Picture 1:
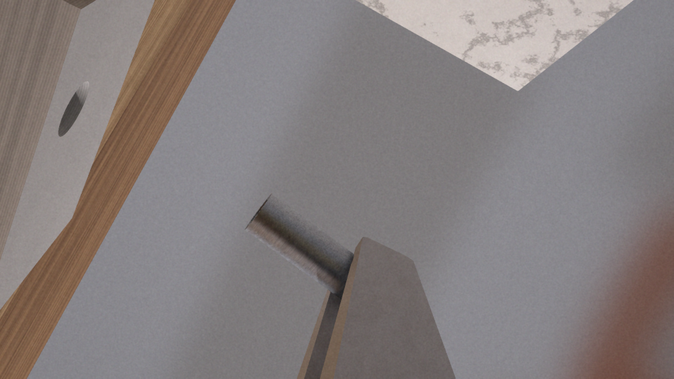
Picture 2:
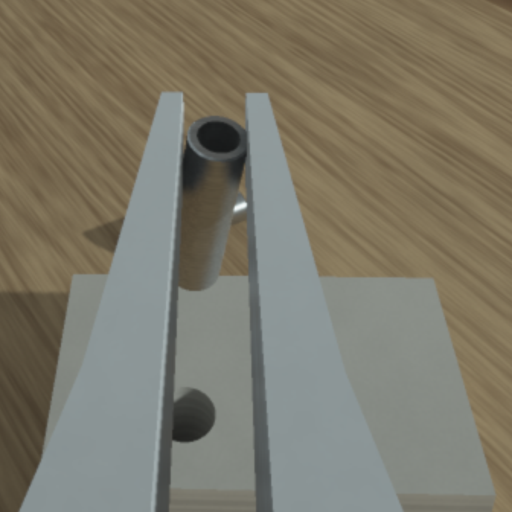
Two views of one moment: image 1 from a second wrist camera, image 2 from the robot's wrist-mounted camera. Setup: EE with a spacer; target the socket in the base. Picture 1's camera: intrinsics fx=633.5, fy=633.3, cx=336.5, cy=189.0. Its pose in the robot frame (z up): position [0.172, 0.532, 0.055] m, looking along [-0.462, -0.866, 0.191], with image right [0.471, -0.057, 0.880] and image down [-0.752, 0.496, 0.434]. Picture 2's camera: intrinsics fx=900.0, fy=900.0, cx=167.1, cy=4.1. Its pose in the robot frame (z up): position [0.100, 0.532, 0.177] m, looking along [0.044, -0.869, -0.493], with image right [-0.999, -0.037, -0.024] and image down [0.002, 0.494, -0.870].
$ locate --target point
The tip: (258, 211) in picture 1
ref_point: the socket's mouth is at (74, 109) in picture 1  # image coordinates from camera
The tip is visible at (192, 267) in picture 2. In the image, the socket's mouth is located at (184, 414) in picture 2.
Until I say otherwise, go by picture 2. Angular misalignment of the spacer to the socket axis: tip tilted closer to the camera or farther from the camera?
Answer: farther
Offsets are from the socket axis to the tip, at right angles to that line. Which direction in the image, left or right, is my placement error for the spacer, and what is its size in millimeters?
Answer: Right, 2 mm
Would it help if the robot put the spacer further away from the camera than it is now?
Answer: Yes
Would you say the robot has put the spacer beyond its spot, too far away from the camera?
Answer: No
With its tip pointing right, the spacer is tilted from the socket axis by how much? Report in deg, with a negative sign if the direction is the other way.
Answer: -7
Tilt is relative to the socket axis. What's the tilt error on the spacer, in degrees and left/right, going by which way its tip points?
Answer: 7° left
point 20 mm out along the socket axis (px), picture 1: (172, 156)
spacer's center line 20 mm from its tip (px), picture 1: (337, 269)
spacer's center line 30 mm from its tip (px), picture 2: (217, 140)
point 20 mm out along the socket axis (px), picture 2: (182, 340)
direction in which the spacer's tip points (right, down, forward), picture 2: [-0.10, 0.78, 0.61]
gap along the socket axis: 40 mm
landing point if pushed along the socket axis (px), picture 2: (194, 423)
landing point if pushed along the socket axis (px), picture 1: (67, 121)
